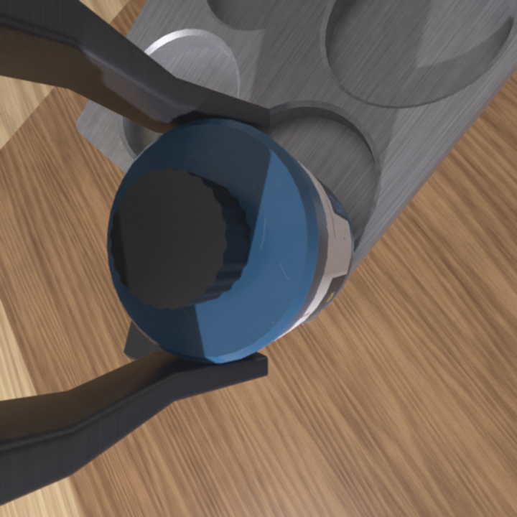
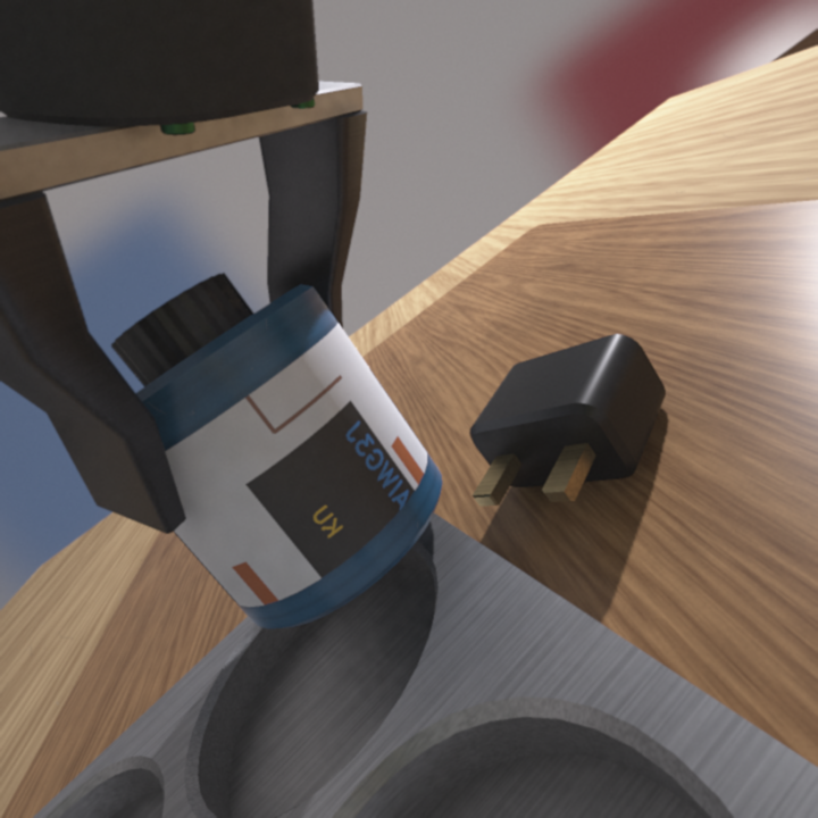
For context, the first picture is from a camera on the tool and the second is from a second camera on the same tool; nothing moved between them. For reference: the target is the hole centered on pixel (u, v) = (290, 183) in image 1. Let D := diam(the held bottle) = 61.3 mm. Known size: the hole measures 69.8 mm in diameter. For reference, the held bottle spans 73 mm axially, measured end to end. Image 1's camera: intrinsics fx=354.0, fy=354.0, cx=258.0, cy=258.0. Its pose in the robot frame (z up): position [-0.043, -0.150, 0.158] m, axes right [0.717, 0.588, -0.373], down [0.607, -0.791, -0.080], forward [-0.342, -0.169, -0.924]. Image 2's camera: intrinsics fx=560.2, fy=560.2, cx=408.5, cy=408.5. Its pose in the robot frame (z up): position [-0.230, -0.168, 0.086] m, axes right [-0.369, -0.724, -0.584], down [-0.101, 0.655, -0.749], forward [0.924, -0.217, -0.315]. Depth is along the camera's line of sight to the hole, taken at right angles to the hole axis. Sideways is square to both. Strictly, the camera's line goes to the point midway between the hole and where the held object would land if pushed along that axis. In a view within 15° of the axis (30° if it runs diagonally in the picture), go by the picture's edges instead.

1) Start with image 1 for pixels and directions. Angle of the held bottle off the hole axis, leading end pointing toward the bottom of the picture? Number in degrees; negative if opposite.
-5
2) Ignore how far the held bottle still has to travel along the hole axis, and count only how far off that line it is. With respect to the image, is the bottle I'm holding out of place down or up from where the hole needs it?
down
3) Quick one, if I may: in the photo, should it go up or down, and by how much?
Up, 28.2 mm
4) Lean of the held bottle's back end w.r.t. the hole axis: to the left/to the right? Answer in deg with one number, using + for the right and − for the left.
-1
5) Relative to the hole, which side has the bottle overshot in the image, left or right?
Left
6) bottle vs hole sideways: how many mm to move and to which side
3.6 mm, right
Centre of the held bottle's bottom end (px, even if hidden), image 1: (277, 247)
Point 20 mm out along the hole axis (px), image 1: (275, 169)
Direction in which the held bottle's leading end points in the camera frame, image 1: [0.38, 0.00, 0.92]
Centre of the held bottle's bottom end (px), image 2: (349, 540)
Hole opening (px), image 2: (310, 653)
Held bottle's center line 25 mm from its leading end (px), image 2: (293, 468)
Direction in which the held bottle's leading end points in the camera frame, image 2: [0.54, 0.80, 0.26]
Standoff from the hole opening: 7.5 mm
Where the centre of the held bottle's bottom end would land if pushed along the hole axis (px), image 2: (366, 559)
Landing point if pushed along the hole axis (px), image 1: (283, 249)
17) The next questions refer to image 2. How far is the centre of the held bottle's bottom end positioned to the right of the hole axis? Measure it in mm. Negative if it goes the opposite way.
25.5
